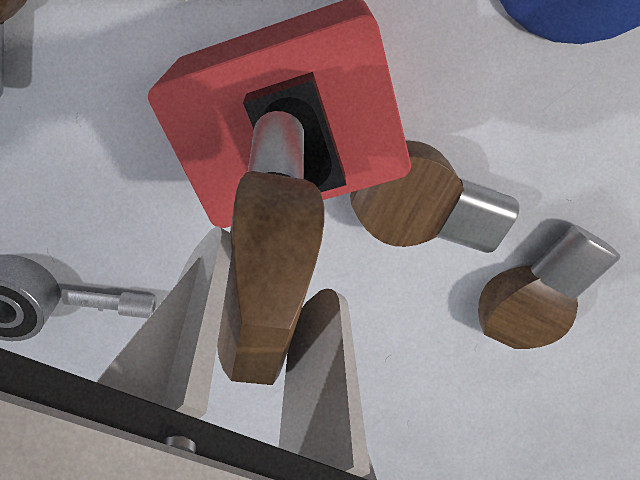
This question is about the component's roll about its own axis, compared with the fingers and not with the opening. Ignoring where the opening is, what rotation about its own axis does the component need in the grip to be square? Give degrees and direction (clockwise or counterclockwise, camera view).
26° clockwise
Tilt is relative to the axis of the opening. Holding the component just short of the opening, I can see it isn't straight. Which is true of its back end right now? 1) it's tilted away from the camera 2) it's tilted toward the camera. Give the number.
1
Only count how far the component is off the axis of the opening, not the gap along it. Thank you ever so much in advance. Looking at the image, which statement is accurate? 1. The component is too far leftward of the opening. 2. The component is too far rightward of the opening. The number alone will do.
1
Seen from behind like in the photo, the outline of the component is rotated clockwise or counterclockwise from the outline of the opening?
clockwise
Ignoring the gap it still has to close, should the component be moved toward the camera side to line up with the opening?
No
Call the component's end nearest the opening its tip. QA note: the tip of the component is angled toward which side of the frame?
Left
